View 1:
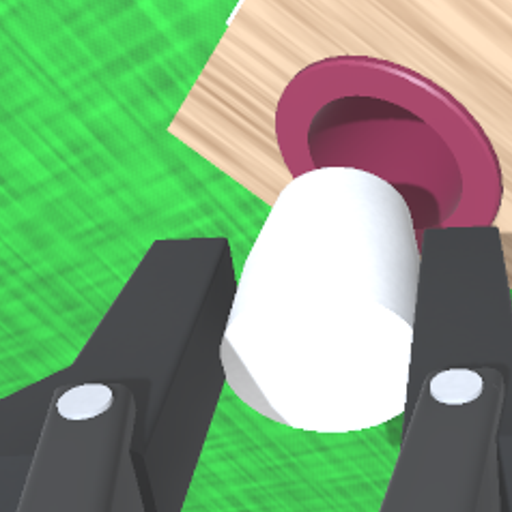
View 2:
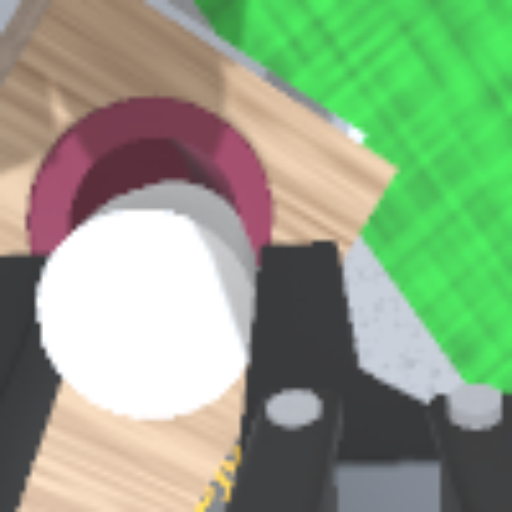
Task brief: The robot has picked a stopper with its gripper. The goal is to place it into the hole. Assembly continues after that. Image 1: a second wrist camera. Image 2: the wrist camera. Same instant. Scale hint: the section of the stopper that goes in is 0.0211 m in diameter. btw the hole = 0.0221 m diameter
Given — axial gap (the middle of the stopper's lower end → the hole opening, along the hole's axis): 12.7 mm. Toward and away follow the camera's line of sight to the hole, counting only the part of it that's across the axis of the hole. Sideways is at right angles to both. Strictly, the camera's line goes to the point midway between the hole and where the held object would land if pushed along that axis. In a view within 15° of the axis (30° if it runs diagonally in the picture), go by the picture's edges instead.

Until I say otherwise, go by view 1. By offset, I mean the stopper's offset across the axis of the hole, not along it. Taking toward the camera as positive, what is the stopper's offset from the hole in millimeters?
1.1 mm
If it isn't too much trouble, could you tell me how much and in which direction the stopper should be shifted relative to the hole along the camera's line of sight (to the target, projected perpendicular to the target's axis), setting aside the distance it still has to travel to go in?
1.1 mm away from the camera
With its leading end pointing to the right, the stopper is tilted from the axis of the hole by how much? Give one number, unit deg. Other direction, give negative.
-16.6
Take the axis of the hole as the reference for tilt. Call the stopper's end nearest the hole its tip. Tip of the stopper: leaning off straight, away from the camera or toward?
Away
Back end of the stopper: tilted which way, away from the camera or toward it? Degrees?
Toward the camera, 13.9°
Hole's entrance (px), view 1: (384, 165)
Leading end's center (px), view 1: (342, 221)
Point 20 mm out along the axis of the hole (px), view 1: (315, 267)
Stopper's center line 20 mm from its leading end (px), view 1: (328, 336)
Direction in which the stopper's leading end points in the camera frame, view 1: [-0.02, -0.68, 0.73]
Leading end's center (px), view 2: (178, 250)
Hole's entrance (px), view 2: (155, 223)
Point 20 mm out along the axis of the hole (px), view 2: (194, 253)
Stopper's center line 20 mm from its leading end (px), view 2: (153, 302)
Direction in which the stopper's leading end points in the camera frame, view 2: [-0.01, -0.31, 0.95]
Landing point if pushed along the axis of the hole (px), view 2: (154, 231)
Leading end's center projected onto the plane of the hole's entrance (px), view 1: (385, 159)
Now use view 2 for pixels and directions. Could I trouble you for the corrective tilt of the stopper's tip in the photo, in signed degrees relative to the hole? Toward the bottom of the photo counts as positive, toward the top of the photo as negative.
+3.7°
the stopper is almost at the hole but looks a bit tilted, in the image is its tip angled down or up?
its tip is angled up.
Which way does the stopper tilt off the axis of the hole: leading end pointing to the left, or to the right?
Right
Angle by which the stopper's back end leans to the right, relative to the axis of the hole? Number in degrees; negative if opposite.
-21.2
